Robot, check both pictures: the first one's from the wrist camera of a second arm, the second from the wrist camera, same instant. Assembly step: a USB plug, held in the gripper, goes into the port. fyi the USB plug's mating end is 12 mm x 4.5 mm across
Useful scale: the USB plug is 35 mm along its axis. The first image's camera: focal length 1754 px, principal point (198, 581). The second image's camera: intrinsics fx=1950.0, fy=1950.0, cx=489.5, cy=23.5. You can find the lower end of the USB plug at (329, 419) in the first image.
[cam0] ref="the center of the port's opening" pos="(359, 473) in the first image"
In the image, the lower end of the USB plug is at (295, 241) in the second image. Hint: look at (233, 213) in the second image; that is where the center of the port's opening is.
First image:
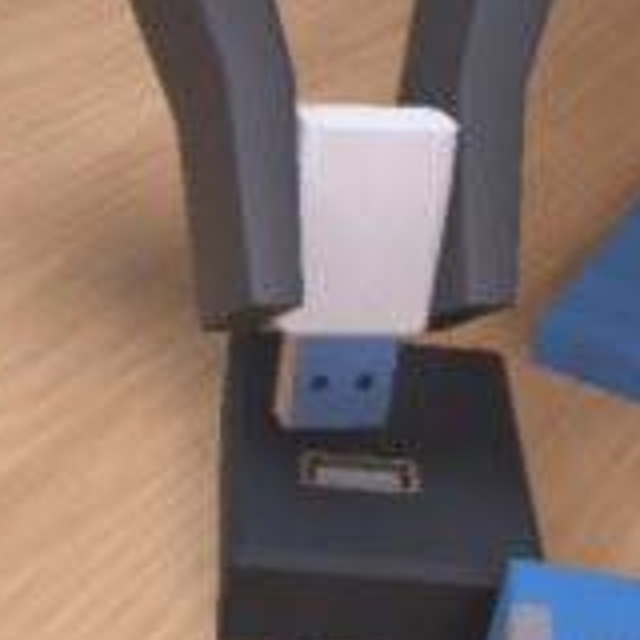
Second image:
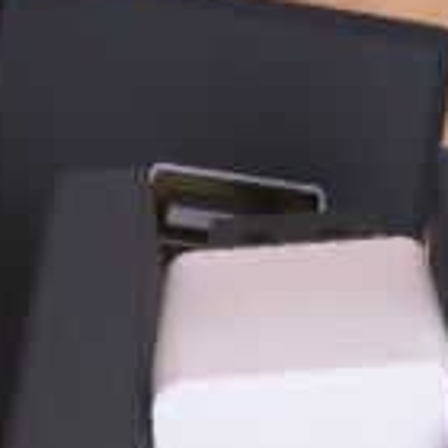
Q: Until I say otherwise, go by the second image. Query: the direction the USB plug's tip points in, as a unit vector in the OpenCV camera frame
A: [-0.12, -0.20, 0.97]
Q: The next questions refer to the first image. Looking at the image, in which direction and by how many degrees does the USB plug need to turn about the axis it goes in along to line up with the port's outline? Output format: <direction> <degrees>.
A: clockwise 13.1
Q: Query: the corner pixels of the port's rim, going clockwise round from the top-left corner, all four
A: (304, 455), (412, 464), (415, 491), (305, 482)
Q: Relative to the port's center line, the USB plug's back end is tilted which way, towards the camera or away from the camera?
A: away
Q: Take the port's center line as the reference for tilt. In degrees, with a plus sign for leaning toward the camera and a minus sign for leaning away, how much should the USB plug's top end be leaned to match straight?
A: +9.6°
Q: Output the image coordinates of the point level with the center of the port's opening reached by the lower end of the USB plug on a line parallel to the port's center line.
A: (321, 467)
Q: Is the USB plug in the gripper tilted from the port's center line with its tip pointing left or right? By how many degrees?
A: right, 1.4°
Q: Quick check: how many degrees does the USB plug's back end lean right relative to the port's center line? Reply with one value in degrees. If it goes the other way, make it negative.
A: -1.4
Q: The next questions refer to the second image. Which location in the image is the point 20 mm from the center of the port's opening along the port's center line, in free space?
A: (238, 253)
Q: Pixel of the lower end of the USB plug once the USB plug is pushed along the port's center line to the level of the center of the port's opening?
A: (291, 228)
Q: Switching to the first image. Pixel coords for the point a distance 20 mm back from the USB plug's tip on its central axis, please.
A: (354, 252)
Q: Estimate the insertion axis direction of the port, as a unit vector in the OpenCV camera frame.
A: [-0.09, 0.75, 0.66]
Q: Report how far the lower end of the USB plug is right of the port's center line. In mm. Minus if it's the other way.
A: -4.5
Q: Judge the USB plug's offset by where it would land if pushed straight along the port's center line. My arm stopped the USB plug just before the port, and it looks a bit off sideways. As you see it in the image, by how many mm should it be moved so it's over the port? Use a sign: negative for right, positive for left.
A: -4.5 mm
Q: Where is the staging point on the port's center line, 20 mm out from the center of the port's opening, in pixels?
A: (387, 327)
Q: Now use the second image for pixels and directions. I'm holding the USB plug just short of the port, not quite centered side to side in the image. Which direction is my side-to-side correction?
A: Leftward.
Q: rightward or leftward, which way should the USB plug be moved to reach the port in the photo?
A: leftward
